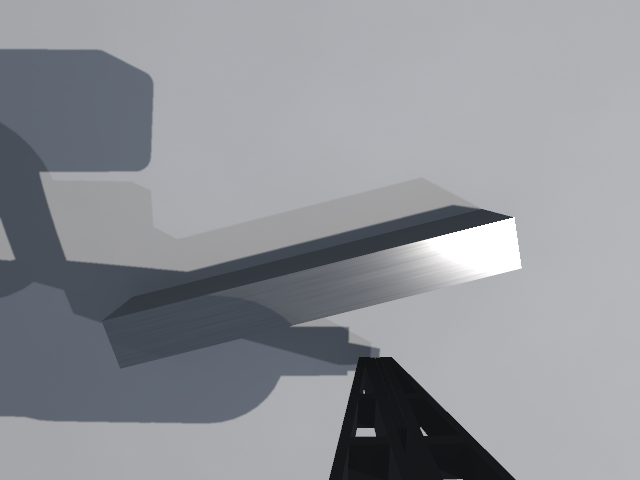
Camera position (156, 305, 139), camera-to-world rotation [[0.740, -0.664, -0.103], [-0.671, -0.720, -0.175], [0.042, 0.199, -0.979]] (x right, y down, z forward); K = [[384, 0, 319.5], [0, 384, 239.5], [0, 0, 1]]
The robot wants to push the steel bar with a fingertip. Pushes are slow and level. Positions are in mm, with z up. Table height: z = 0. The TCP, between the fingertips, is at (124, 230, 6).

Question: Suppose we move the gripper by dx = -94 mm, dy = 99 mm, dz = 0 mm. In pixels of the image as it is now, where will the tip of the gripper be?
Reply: (0, 351)

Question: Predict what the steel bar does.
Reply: It slides along with almost no turn.

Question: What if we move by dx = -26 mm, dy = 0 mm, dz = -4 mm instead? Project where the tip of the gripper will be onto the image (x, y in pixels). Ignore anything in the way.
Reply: (324, 404)

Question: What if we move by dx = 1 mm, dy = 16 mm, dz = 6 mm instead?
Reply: (351, 347)

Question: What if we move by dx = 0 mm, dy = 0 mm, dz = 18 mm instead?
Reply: (384, 396)

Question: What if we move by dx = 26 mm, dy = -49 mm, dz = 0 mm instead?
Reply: (503, 408)
